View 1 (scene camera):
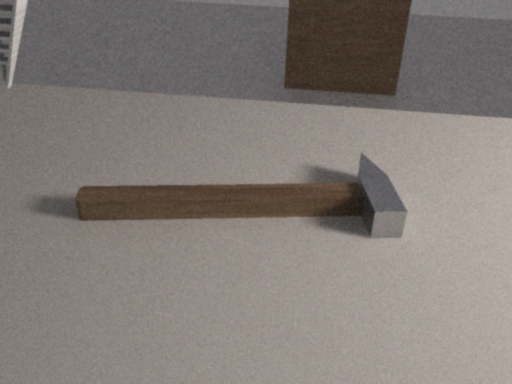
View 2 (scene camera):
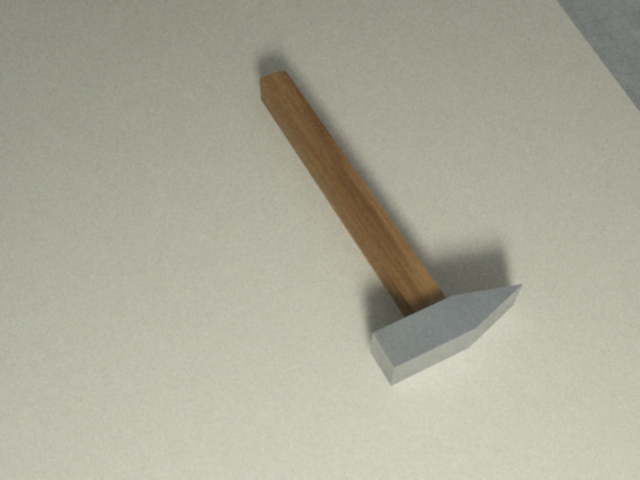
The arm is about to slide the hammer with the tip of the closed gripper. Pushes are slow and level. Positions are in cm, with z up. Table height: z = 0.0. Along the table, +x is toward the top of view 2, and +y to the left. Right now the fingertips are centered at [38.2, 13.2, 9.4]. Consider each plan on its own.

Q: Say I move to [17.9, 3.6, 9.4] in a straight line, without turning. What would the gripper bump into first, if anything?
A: Nothing

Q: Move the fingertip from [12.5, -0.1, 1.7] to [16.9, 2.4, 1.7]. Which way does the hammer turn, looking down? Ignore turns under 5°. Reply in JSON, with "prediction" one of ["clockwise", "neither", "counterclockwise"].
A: {"prediction": "counterclockwise"}
